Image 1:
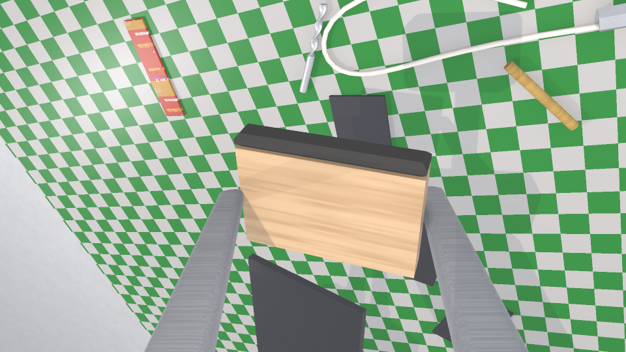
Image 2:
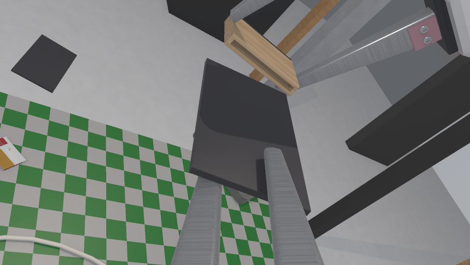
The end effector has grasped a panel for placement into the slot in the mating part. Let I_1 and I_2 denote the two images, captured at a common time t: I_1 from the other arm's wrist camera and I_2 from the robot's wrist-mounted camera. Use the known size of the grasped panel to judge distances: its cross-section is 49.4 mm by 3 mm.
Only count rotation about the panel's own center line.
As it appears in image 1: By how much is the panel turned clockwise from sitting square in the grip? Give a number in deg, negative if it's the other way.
-29

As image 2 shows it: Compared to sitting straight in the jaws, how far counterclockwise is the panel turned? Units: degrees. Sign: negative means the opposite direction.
-29

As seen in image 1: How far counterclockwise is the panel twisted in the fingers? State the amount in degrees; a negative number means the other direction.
29
